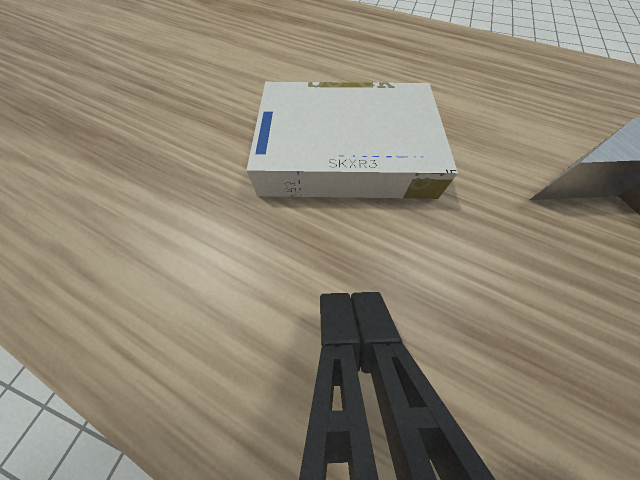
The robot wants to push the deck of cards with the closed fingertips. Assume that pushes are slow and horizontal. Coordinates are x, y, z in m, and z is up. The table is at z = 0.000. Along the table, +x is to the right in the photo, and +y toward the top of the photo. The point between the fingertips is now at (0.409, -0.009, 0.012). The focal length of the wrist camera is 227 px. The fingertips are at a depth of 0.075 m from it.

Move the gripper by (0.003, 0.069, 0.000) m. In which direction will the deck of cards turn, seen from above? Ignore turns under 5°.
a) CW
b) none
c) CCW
b

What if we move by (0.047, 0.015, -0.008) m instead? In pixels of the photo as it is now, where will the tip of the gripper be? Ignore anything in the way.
(464, 270)

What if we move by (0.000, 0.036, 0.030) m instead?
(354, 155)
